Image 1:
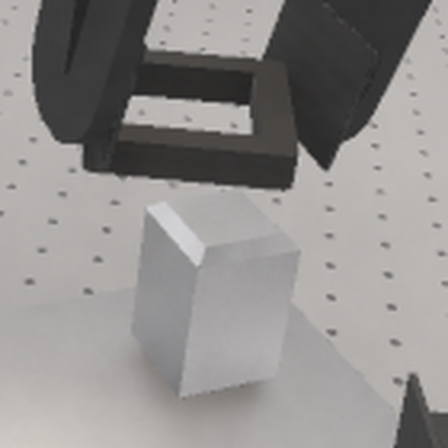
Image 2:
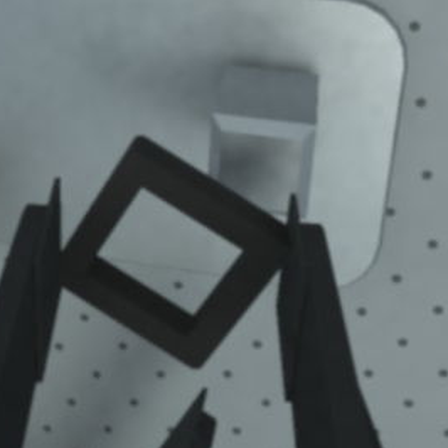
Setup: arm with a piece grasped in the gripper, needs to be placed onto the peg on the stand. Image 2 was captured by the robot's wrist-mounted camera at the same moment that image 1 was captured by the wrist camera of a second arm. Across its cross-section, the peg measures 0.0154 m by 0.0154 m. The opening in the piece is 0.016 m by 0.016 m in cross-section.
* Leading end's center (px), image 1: [186, 131]
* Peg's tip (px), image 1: [223, 217]
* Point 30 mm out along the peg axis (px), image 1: [256, 7]
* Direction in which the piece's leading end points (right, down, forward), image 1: [-0.05, 0.85, 0.52]
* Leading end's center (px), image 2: [172, 244]
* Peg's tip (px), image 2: [258, 172]
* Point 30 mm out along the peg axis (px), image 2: [238, 286]
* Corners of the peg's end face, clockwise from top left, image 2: [221, 130], [302, 140], [295, 212], [216, 202]
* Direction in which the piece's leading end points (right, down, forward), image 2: [0.24, -0.34, 0.91]
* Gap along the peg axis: 16.4 mm
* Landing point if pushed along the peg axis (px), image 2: [190, 187]
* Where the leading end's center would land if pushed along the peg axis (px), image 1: [171, 244]
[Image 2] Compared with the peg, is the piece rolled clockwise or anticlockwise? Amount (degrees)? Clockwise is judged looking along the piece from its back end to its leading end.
Clockwise, 27.3°
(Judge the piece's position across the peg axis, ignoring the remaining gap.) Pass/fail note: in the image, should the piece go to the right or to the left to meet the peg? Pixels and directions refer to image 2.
To the right
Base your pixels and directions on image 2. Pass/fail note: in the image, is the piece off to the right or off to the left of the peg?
Off to the left
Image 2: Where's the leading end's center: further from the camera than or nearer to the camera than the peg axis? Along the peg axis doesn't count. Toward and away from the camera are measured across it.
Further
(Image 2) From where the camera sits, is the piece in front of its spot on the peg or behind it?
behind
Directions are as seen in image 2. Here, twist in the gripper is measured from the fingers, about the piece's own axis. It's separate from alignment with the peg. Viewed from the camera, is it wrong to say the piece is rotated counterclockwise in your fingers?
Yes
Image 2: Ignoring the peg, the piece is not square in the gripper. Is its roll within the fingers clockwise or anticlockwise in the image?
Clockwise
